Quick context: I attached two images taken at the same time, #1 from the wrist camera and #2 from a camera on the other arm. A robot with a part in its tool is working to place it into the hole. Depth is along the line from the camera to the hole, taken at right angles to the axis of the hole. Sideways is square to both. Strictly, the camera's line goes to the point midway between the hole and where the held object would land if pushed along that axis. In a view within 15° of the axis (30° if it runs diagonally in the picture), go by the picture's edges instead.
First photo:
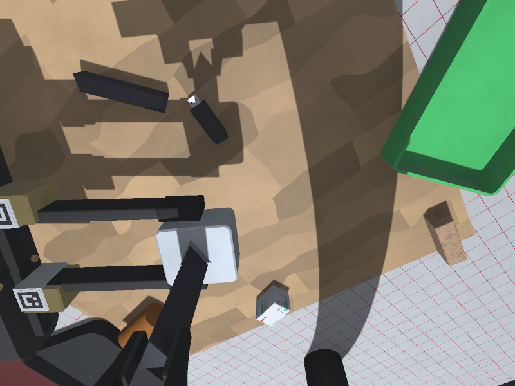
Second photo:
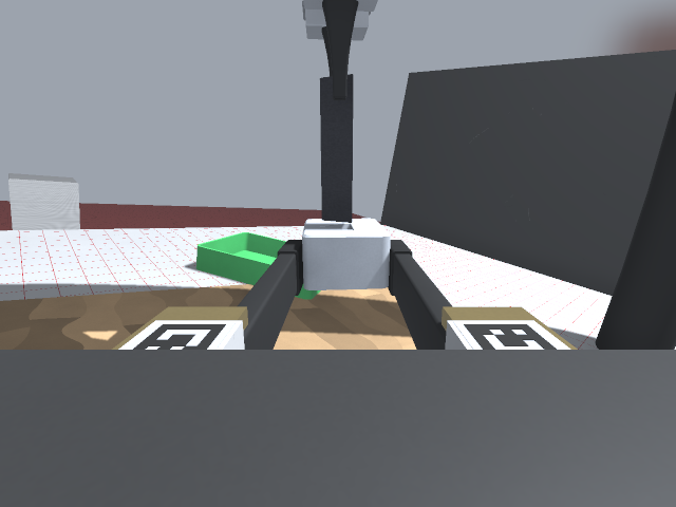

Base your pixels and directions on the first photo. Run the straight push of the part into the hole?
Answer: Yes. It's lined up and straight, so guide it straight in.
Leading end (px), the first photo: (193, 258)
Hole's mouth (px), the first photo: (194, 255)
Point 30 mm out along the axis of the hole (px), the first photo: (180, 292)
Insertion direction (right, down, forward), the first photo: [0.01, -0.37, 0.93]
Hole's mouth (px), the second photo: (341, 226)
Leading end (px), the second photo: (341, 220)
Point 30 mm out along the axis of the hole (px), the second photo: (341, 160)
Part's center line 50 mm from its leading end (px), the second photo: (341, 105)
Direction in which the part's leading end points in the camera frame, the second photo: [0.00, 0.97, 0.25]
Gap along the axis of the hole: 2.9 mm
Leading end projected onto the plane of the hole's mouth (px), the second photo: (341, 226)
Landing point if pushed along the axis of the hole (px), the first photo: (194, 255)
